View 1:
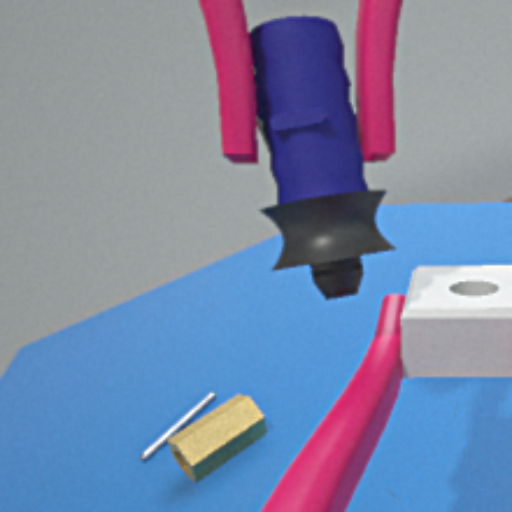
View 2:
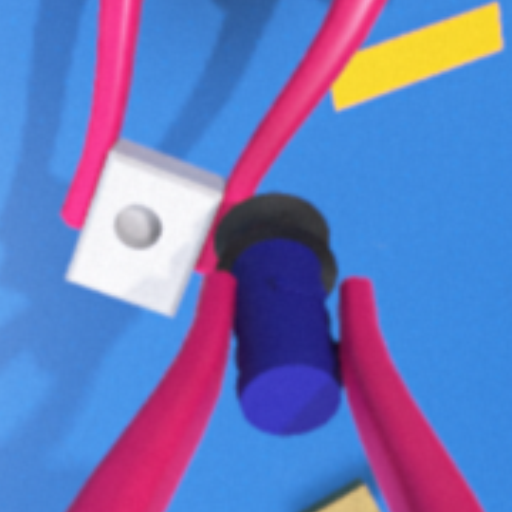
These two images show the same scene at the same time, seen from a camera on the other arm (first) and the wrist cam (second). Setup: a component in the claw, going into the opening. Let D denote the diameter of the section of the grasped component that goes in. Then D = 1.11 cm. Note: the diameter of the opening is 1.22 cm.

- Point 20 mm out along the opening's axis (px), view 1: [474, 206]
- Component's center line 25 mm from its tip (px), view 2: [277, 287]
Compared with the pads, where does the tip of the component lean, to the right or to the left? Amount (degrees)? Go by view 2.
6° left
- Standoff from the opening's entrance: 3.0 mm
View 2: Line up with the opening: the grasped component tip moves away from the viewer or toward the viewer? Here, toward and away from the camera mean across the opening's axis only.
Away
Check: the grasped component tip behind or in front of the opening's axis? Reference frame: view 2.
In front
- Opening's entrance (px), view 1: [474, 288]
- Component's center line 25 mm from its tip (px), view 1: [321, 183]
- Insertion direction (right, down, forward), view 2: [-0.02, -0.32, 0.95]
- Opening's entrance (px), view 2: [138, 227]
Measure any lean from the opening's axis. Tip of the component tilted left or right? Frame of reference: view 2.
Left
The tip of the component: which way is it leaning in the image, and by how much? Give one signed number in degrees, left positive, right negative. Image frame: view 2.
8°
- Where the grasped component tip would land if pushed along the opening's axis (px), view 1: [342, 309]
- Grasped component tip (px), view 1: [341, 296]
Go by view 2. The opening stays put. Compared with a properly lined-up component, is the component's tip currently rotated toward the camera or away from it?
The tip is rotated 15° toward the camera.
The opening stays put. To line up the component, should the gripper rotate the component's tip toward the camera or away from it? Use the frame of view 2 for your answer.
Rotate the tip 15° away from the camera.
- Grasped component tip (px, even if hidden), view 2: [269, 222]
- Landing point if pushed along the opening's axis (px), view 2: [269, 218]
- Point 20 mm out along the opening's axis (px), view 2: [123, 256]
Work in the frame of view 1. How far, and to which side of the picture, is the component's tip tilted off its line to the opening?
8° to the right
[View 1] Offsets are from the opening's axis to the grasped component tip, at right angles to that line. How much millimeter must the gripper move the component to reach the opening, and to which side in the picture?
30.3 mm to the right
